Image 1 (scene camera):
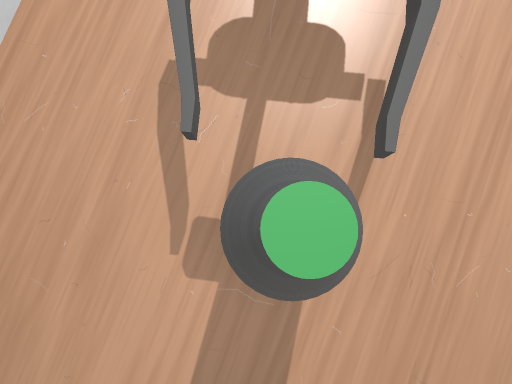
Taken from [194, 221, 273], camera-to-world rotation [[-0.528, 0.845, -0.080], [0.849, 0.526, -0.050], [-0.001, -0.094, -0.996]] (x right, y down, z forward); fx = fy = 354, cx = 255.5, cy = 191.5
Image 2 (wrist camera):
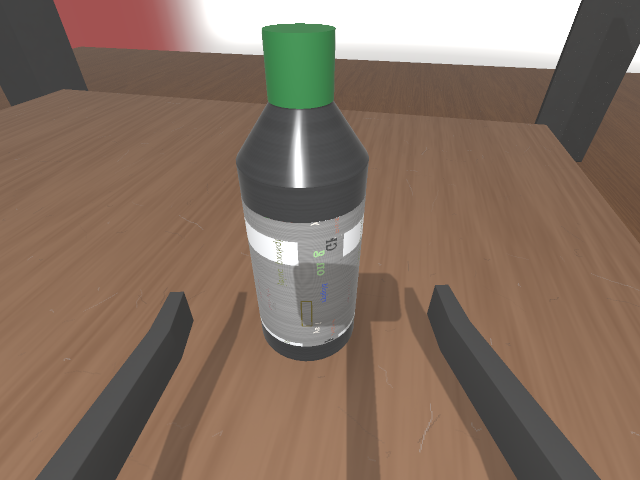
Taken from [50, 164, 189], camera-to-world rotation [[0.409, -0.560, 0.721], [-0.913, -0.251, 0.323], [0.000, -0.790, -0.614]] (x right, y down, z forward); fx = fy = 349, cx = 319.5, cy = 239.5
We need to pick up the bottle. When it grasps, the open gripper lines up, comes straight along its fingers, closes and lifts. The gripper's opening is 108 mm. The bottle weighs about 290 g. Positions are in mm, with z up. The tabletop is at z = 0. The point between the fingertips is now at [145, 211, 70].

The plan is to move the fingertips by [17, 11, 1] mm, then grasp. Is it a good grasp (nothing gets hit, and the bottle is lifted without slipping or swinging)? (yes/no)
no
